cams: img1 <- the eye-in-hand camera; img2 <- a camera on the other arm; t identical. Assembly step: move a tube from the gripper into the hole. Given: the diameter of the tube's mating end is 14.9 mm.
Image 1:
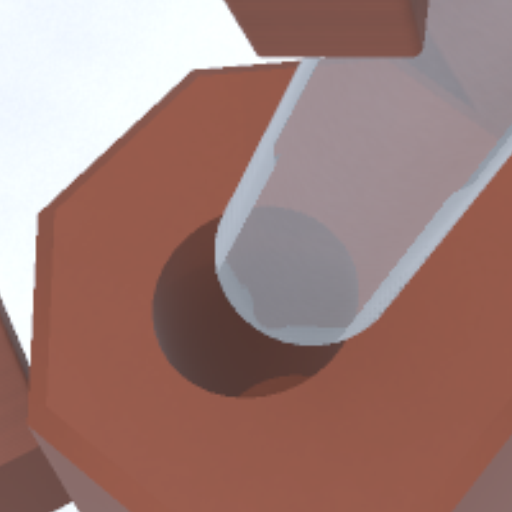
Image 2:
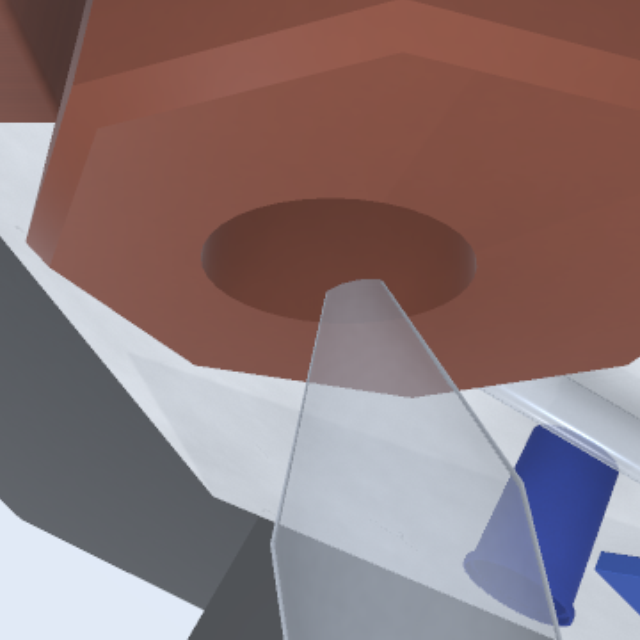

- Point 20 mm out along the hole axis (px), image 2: (320, 627)
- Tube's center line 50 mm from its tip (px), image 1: (446, 43)
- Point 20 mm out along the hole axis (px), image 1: (236, 197)

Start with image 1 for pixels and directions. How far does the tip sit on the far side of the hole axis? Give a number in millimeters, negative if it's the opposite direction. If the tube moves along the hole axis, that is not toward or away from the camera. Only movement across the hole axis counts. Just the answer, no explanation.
-1.5

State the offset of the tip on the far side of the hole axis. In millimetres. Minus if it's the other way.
-1.5
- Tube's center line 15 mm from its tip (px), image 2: (404, 545)
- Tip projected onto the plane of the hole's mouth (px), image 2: (355, 279)
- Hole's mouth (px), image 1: (256, 298)
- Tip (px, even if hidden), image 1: (274, 307)
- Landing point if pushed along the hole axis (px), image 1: (275, 310)

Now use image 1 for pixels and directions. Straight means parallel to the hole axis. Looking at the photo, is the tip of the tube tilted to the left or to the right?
To the left.

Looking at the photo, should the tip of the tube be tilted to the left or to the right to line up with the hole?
To the right.
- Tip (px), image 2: (354, 289)
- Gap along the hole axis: 0.7 mm
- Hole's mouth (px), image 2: (339, 266)

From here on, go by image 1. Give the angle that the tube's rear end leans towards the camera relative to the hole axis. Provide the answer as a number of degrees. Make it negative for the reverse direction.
6

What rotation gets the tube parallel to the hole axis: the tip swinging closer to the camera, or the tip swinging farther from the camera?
Closer

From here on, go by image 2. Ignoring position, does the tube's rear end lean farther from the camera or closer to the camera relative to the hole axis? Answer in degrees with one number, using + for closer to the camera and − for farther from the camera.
-9

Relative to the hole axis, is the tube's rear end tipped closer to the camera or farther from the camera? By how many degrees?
Farther, 9°

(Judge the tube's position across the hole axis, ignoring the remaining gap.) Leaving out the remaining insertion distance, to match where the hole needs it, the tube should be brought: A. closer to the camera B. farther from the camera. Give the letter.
A

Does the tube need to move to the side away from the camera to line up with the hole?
No
